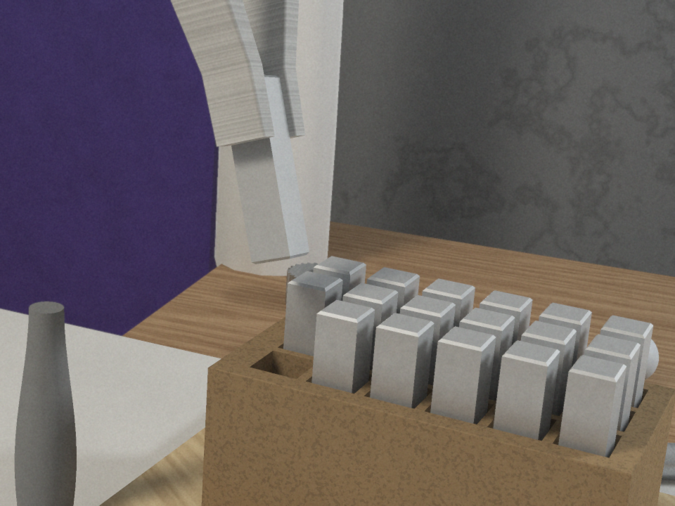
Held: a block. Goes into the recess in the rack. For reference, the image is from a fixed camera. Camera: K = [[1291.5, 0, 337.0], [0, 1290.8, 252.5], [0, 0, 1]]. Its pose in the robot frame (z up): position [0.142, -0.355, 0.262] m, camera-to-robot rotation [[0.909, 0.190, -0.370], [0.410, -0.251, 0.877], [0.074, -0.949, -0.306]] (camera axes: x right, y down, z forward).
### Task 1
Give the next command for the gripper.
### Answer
Tilt the block's top 13 degrees right and 17 degrees closer to the camera, pivoting on its leading end. Move the block 3.7 mm right and 1.8 mm closer to the camera. Then push it straight in.

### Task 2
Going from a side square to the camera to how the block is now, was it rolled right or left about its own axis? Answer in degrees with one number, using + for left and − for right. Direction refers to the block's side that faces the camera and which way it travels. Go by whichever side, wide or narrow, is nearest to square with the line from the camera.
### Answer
28

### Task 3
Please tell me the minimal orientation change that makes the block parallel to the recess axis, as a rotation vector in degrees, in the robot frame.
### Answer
[9, 19, 0]

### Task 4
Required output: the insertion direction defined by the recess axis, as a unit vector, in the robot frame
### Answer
[0.00, 0.00, -1.00]

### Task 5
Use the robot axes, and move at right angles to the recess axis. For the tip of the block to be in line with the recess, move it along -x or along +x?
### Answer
+x

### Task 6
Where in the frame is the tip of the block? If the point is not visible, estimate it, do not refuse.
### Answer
(281, 259)

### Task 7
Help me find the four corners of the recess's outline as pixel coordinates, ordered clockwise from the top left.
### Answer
(249, 367), (273, 350), (319, 361), (296, 379)

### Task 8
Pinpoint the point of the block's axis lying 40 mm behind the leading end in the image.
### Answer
(262, 150)

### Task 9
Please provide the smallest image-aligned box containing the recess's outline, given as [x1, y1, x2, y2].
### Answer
[249, 350, 319, 379]

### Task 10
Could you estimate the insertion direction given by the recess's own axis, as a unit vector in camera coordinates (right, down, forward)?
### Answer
[-0.07, 0.95, 0.31]

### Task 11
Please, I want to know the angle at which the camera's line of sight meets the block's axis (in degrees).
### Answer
88 degrees

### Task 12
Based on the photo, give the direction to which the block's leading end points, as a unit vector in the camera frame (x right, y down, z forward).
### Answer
[0.17, 0.99, 0.03]

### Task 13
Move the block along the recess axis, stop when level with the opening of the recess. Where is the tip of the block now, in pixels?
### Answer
(274, 361)

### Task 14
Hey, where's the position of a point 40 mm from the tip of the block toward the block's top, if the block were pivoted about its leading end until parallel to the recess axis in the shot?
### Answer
(287, 152)
